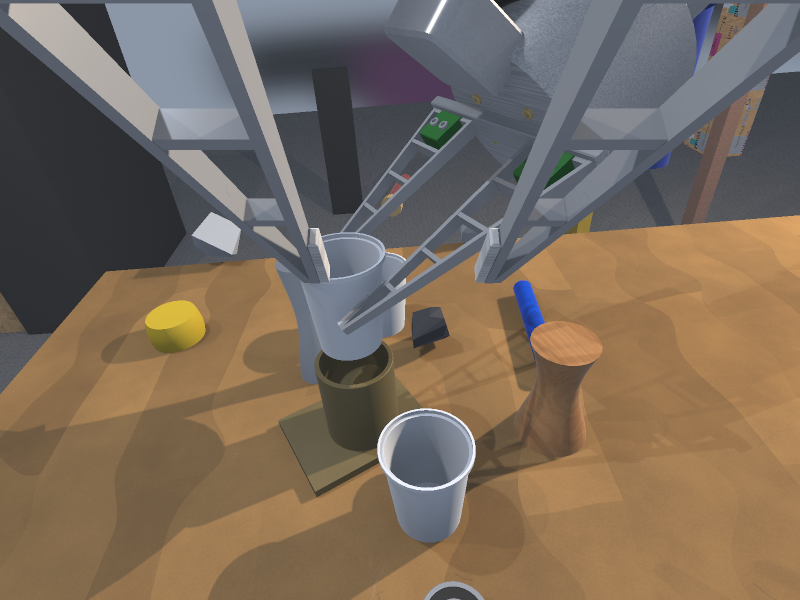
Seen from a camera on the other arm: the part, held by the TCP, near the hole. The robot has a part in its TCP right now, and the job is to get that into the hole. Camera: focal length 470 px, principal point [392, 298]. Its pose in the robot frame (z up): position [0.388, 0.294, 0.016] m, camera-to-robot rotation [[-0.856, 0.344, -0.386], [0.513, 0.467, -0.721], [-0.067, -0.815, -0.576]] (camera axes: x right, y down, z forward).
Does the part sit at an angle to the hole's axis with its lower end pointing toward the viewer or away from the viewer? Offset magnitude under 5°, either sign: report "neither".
neither
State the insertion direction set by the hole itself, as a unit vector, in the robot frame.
[0.00, 0.00, -1.00]
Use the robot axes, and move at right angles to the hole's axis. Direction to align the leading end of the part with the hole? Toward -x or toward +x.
+x
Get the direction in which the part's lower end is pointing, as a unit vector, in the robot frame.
[0.00, 0.00, -1.00]
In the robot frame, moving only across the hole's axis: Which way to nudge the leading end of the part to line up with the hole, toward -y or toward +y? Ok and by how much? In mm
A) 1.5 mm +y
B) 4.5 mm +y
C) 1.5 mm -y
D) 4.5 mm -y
A
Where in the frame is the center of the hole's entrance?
[353, 359]
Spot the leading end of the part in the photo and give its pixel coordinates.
[351, 339]
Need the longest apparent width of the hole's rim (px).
70
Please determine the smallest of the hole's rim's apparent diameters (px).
47
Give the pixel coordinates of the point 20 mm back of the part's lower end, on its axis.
[346, 306]
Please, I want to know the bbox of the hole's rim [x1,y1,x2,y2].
[318, 336, 388, 384]
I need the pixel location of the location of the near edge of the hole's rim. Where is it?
[357, 384]
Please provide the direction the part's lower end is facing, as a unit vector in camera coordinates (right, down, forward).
[0.07, 0.82, 0.57]
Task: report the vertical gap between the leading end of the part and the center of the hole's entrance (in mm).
11.3
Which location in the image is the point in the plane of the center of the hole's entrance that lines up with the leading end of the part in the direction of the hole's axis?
[354, 356]
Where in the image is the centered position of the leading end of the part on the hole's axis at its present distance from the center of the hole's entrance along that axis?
[351, 341]
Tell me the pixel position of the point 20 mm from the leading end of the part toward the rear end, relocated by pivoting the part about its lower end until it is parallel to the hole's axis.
[346, 306]
